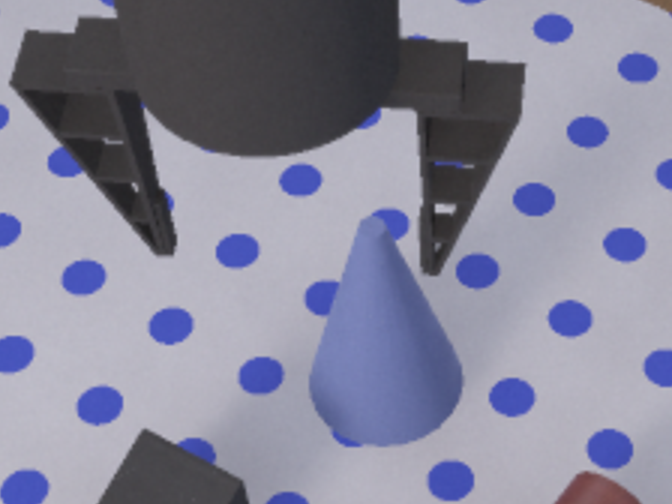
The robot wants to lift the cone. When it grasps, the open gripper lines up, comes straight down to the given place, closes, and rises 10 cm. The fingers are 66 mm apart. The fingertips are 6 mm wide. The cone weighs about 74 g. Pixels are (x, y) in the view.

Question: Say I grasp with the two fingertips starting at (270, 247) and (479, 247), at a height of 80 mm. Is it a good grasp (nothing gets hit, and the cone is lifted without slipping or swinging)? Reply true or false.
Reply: true
